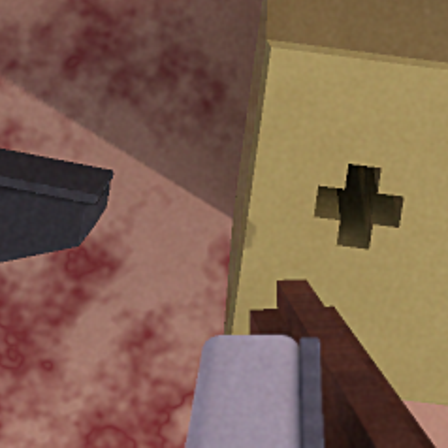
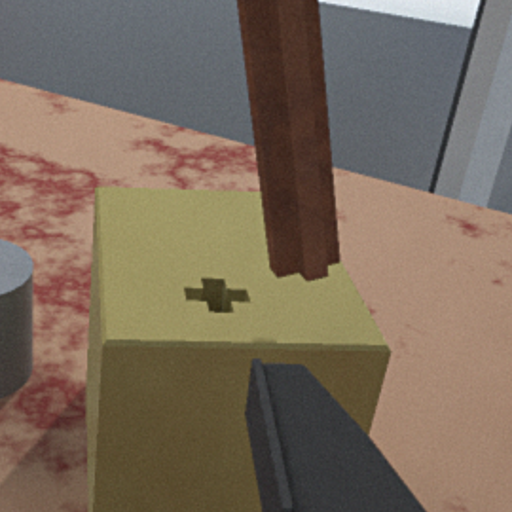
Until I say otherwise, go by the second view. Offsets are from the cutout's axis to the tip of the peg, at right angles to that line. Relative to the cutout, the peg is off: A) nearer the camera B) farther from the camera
A

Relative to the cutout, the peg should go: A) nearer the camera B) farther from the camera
B

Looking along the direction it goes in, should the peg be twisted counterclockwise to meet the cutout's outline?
No.

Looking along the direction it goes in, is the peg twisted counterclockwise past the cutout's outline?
Yes.

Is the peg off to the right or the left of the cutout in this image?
The right

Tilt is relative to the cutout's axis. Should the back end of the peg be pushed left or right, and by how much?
Right, 15°

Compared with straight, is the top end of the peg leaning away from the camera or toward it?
Away

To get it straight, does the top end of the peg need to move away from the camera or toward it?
Toward
